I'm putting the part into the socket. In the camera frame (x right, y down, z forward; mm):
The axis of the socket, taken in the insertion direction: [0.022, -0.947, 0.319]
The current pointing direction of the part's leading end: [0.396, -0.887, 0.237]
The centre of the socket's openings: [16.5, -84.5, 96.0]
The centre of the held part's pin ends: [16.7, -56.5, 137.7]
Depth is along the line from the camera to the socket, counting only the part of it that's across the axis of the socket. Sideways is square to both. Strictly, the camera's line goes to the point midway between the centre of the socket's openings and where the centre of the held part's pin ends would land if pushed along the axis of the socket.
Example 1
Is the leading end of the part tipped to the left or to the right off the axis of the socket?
Right
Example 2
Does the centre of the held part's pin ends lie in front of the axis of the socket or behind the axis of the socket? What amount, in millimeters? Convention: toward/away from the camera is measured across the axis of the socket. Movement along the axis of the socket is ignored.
Behind, 47.9 mm
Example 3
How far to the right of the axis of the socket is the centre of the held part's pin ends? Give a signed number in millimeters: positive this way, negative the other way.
-7.2
